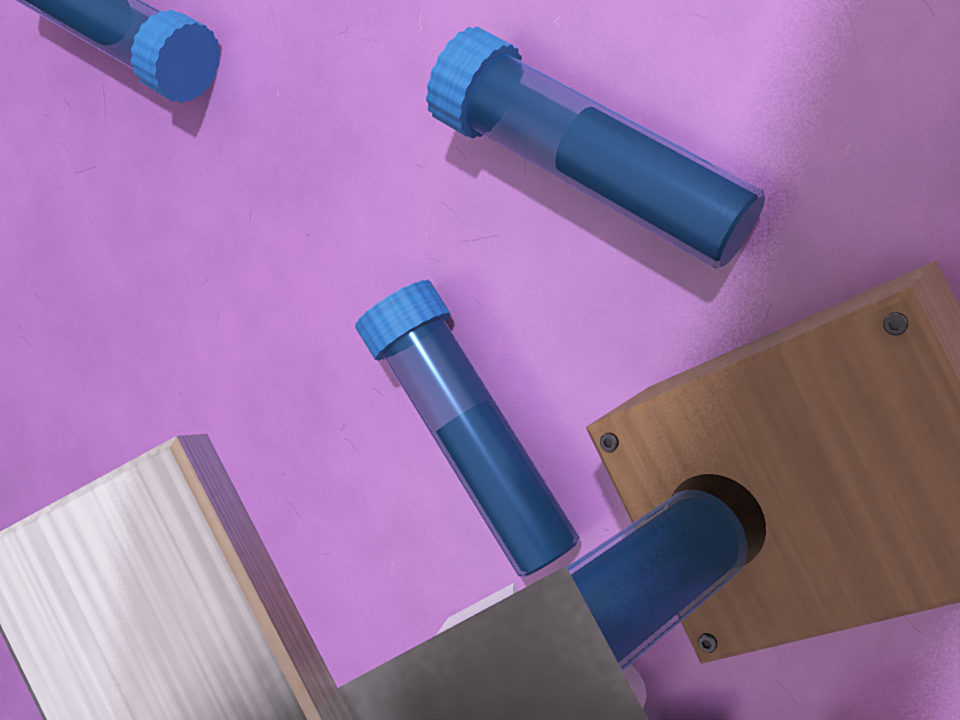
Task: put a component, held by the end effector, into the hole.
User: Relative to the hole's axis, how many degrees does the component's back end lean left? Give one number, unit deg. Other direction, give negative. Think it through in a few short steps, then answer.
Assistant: Tip at [705, 533]
30 mm back along its center line: [629, 590]
If it were straight, that would be at [658, 587]
The difference has a component of 30.2 px left
At about 4.76 px/mm, that's 30.2 / 4.76 = 6.3 mm
Its back end leans asin(6.3 / 30) = 12° that way, so its tip points right
So: 12
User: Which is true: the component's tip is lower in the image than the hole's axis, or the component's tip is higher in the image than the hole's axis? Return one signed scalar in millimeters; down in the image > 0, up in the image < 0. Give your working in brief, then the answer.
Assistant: Tip at [705, 533], hole at [715, 522]
Gap along the axis ≈ 7.2 mm
Pushed straight in, it lands at [715, 522]
Its miss has a component of 0.6 px down in the image
Scale that way ≈ 3.95 px/mm
Offset = 0.6 / 3.95 = 0.2 mm
So: 0.2
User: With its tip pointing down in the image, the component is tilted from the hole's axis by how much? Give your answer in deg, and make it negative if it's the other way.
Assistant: -5
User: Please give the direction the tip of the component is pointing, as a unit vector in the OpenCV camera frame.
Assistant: [0.68, -0.27, 0.68]
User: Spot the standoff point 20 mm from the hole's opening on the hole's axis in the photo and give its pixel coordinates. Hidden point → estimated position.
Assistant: [686, 554]
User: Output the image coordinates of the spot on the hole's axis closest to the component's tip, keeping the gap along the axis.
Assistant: [705, 533]
